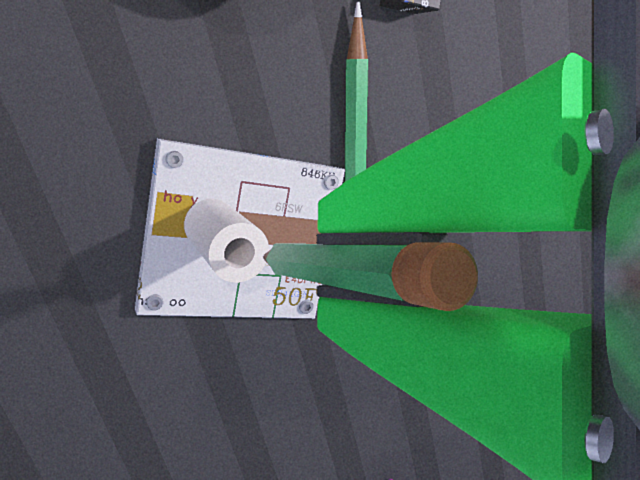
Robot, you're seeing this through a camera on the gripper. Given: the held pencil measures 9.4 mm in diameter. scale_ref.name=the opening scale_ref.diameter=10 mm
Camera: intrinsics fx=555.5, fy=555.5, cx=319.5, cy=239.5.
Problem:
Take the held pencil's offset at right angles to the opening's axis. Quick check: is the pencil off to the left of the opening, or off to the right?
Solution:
It's off to the right.

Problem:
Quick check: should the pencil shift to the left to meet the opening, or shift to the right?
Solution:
It should shift to the left.

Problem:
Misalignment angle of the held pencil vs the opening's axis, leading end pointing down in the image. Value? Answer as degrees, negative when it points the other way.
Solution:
16

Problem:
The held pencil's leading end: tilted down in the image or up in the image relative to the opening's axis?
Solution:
down

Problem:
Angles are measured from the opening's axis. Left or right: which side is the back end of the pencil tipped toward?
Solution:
Left

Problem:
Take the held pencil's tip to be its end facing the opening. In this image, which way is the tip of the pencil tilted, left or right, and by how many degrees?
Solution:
Right, 3 degrees

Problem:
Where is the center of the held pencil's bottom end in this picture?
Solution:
(263, 256)

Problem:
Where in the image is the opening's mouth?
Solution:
(239, 253)

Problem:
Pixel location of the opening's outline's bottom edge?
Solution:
(240, 268)

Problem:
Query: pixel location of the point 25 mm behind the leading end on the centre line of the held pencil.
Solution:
(288, 259)

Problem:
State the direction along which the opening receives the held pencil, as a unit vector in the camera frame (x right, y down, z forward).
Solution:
[-0.41, -0.27, 0.87]

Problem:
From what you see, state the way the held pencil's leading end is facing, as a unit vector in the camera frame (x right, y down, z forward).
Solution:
[-0.35, 0.00, 0.94]

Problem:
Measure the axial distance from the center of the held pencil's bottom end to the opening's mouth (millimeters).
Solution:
7

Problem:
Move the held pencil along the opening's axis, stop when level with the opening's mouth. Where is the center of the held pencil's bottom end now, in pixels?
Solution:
(256, 250)

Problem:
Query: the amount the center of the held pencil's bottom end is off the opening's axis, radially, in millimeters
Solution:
5
